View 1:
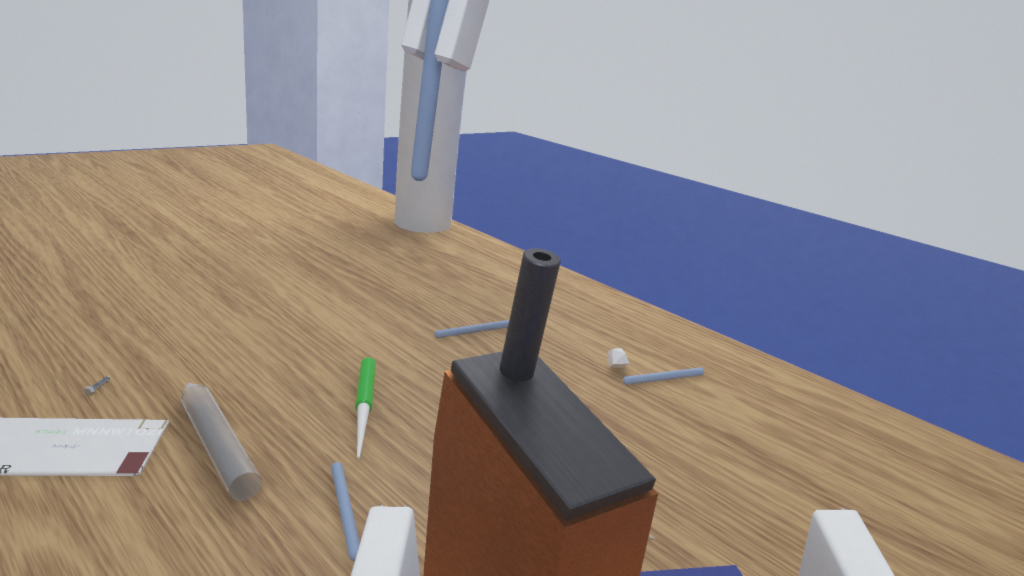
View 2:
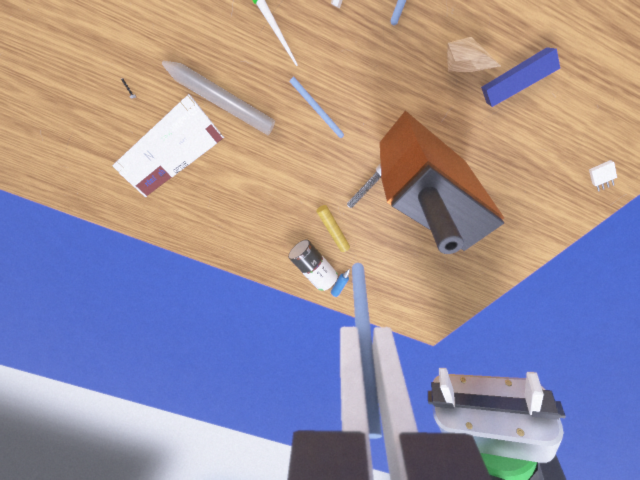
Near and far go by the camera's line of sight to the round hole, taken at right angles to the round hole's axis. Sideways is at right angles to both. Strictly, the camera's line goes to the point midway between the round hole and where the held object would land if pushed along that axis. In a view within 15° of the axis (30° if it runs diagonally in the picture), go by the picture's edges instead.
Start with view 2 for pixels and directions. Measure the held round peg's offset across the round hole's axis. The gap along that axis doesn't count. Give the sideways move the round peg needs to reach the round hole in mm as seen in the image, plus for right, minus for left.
+42.1 mm
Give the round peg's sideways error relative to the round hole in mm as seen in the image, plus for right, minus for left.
-42.1 mm
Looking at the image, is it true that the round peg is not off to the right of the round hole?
Yes
